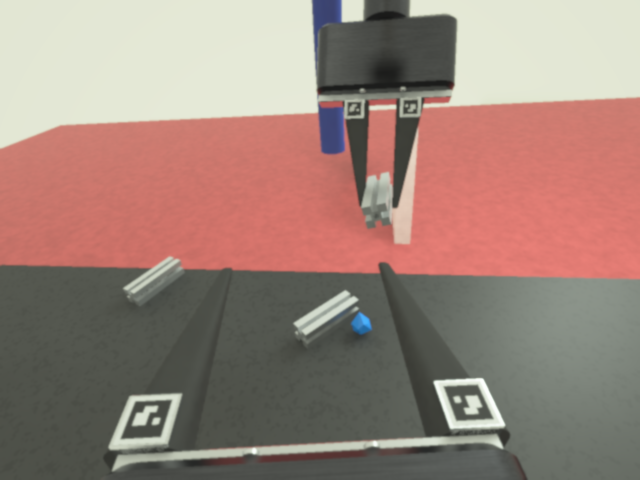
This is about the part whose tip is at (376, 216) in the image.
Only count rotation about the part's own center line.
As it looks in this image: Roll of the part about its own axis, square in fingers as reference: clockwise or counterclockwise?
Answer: Counterclockwise

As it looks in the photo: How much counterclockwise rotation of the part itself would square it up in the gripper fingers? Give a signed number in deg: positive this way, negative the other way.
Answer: -14

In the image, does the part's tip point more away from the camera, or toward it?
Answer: Toward

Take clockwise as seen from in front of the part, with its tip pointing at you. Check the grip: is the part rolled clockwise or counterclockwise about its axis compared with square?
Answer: Counterclockwise

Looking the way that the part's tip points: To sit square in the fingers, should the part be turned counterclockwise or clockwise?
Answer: Counterclockwise
